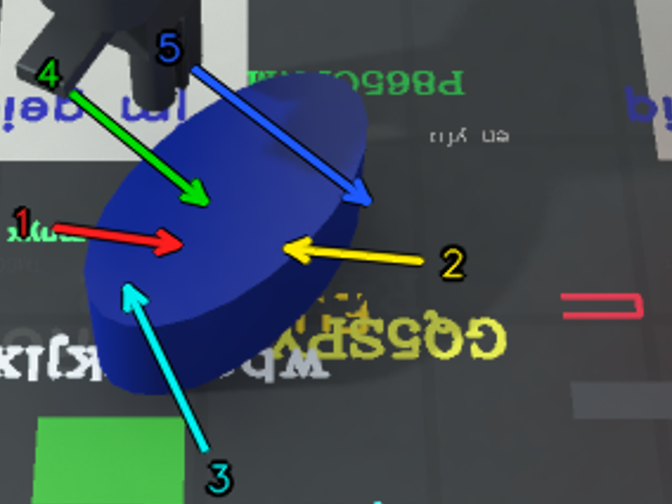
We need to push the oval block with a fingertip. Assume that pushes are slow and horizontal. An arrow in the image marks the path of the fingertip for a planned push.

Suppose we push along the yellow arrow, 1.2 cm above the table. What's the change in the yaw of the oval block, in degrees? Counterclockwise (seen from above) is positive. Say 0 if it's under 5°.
0
